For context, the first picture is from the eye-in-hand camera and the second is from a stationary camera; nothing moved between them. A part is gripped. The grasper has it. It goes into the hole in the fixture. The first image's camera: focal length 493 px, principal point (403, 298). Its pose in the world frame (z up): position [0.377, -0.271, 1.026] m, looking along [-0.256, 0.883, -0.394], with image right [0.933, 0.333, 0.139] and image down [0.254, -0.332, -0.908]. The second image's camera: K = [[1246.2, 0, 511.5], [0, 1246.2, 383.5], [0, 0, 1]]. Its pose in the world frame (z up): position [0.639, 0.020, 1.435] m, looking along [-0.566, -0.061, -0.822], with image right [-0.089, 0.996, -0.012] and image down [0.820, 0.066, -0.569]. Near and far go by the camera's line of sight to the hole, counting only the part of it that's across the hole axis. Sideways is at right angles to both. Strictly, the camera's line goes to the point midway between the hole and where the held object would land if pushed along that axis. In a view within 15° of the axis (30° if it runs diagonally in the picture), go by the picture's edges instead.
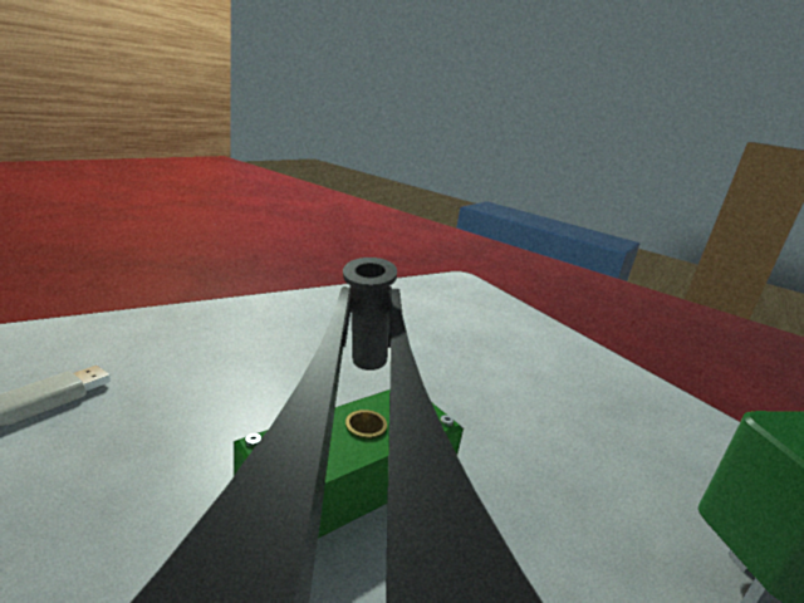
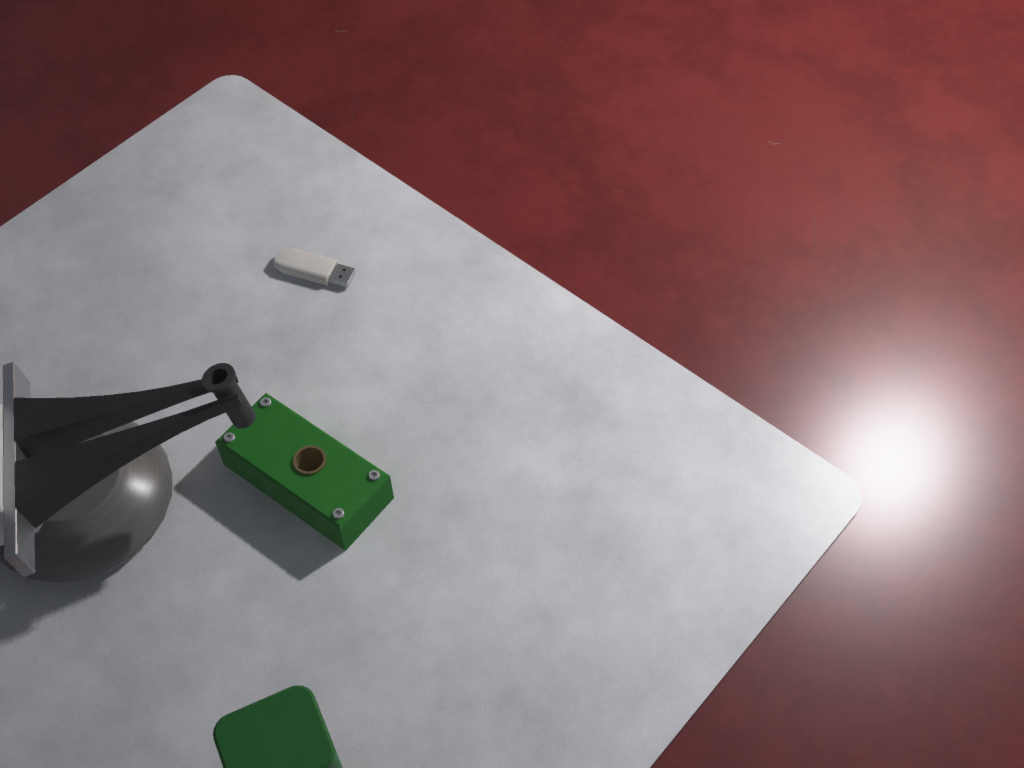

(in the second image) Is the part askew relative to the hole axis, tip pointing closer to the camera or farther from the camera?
Closer

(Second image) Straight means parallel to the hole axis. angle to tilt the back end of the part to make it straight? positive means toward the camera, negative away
+7°

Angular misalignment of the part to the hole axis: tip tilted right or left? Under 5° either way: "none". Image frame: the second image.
Right

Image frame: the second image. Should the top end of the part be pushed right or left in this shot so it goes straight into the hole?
Right.

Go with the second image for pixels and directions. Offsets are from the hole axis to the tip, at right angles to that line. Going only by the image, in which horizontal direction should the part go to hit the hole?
Rightward
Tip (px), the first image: (369, 358)
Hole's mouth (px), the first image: (366, 422)
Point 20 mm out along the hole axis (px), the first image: (372, 380)
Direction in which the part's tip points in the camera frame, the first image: [-0.04, 0.84, 0.54]
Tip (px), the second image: (244, 418)
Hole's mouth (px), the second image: (309, 459)
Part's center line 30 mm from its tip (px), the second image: (220, 380)
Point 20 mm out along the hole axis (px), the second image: (303, 438)
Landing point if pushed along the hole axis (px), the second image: (260, 466)
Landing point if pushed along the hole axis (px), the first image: (356, 464)

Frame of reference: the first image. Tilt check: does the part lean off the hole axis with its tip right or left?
Right

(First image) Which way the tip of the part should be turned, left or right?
It should be turned to the left.

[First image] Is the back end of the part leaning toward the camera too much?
Yes

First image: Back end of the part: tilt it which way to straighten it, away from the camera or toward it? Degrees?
Away from the camera, 10°
